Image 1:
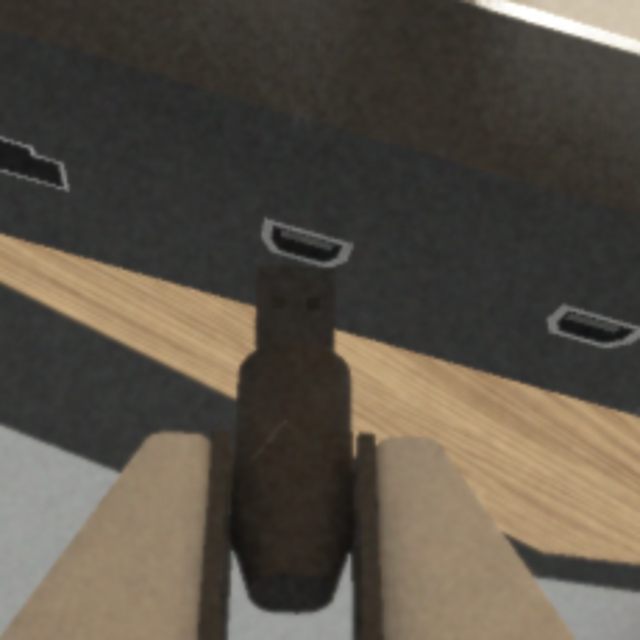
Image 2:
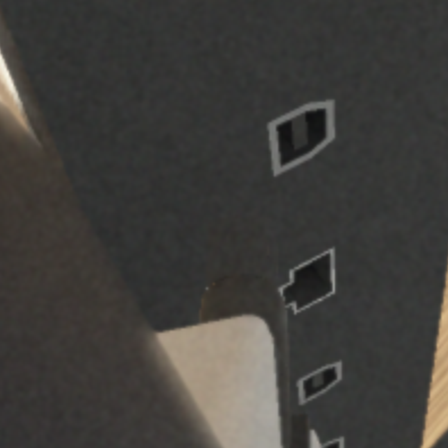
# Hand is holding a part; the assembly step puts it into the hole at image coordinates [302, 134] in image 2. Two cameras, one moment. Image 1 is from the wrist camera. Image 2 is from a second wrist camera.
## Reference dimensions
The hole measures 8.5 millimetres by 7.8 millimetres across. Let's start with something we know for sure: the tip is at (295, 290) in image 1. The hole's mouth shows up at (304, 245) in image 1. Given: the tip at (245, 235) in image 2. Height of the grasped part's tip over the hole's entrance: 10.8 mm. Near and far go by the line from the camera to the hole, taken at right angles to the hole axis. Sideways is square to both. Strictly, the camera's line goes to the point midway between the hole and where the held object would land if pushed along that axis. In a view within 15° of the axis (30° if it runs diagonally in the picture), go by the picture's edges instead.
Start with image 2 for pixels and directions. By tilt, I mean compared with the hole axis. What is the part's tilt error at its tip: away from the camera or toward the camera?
The tip is off by 20° away from the camera.
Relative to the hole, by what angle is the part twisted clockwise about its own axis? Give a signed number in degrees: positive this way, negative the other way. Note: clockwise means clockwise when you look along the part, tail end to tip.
-9
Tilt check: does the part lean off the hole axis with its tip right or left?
Right
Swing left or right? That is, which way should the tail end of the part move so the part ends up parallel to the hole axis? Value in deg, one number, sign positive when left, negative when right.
-23
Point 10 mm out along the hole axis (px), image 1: (283, 322)
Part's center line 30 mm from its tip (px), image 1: (292, 522)
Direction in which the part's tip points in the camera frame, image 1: [0.01, -0.77, 0.64]
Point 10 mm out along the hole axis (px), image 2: (341, 181)
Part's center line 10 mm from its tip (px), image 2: (244, 292)
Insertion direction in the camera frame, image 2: [-0.48, -0.73, 0.49]
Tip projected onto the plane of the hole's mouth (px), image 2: (206, 182)
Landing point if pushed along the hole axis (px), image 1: (321, 198)
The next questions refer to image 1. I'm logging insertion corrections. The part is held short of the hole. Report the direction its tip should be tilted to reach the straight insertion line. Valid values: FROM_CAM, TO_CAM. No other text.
TO_CAM
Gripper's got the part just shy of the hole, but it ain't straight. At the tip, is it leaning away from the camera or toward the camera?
Away
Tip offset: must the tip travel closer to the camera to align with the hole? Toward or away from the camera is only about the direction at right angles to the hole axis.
No
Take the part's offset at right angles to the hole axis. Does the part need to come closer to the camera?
No.
